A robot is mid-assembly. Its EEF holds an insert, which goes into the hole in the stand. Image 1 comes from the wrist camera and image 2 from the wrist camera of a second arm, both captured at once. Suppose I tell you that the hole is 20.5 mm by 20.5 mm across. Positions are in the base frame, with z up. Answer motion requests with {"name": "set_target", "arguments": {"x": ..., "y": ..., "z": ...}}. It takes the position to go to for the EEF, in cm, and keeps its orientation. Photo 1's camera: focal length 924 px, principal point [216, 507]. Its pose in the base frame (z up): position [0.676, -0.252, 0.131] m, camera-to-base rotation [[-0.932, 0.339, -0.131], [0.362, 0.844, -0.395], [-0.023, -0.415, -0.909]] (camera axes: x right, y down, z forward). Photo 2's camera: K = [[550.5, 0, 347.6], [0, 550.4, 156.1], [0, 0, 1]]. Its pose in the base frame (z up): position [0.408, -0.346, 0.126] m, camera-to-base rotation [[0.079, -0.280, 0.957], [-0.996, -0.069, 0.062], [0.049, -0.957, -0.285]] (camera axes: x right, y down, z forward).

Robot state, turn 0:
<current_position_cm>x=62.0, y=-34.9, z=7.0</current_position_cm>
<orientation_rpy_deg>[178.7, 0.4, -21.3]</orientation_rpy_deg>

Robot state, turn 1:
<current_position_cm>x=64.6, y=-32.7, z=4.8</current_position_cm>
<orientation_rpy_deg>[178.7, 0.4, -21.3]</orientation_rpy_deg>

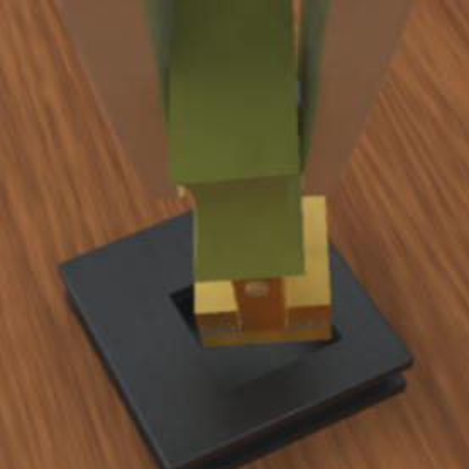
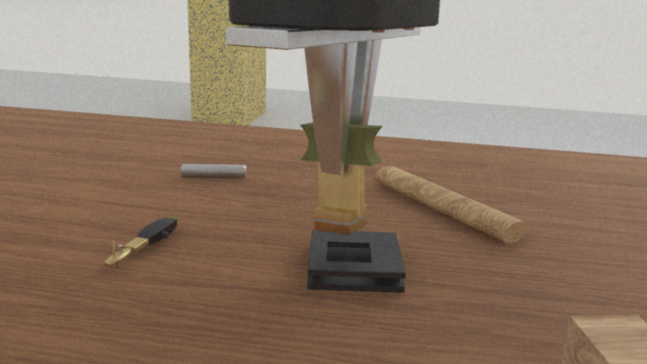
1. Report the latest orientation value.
[178.7, 0.4, -21.3]

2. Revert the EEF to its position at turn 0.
{"name": "set_target", "arguments": {"x": 62.0, "y": -34.9, "z": 7.0}}

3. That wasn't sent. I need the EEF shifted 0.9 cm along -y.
{"name": "set_target", "arguments": {"x": 64.6, "y": -33.6, "z": 4.8}}

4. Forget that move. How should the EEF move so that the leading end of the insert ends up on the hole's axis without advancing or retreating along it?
{"name": "set_target", "arguments": {"x": 64.6, "y": -33.1, "z": 4.8}}
